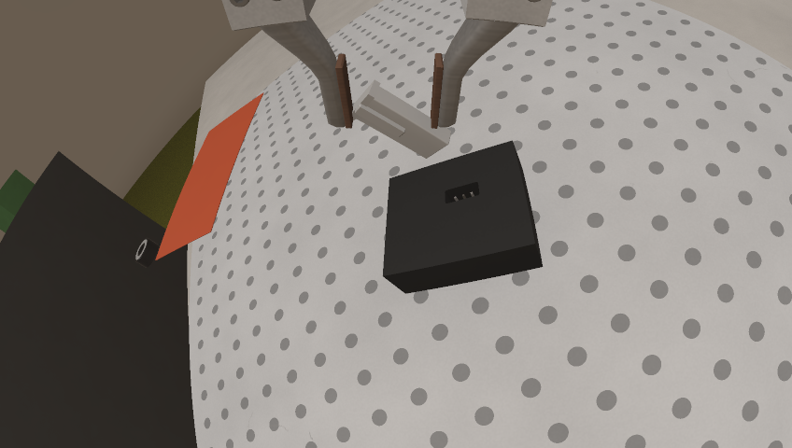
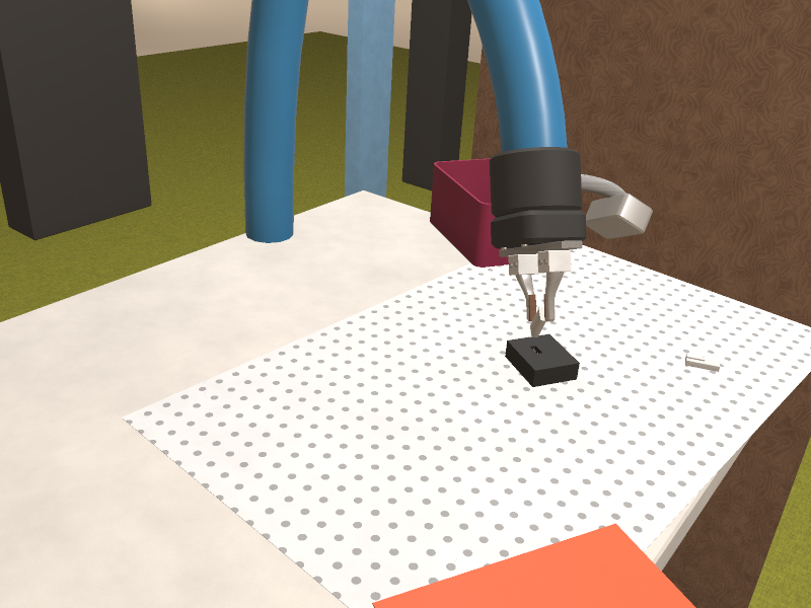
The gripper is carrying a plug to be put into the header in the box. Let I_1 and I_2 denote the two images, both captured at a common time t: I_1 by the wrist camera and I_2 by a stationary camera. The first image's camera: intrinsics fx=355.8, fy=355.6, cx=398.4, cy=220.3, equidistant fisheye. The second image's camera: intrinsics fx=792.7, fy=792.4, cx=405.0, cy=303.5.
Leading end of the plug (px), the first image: [438, 145]
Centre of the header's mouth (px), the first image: [461, 192]
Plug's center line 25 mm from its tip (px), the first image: [370, 104]
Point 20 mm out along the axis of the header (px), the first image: [438, 154]
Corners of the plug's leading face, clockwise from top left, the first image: [429, 146], [452, 130], [449, 144], [426, 159]
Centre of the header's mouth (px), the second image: [536, 349]
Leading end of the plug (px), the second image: [533, 331]
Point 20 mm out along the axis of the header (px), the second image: [539, 329]
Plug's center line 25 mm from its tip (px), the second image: [542, 315]
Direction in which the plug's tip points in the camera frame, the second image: [-0.14, 0.55, 0.82]
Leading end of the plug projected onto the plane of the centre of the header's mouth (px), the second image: [530, 350]
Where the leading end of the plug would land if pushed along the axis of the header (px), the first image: [460, 181]
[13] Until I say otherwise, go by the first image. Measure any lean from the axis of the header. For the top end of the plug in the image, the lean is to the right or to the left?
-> left
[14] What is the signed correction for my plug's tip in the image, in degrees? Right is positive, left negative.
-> -25°
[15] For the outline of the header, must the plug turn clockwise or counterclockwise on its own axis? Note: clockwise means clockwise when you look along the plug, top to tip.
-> Counterclockwise
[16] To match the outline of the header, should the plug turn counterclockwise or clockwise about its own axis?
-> Counterclockwise
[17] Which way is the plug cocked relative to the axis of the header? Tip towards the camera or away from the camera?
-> Towards
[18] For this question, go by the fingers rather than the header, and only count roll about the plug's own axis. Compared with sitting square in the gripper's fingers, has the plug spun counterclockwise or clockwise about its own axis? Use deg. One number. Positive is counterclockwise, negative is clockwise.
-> -23
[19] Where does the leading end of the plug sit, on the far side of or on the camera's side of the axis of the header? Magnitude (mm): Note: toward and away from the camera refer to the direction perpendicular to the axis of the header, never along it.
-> Far side, 5.0 mm
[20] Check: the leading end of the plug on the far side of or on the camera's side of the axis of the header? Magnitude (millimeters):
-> Far side, 5.0 mm
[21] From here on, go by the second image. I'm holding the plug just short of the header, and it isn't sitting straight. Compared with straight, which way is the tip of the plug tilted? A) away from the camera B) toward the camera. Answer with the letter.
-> A
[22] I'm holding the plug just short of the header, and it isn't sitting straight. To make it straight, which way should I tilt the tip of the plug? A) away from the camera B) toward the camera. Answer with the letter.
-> B
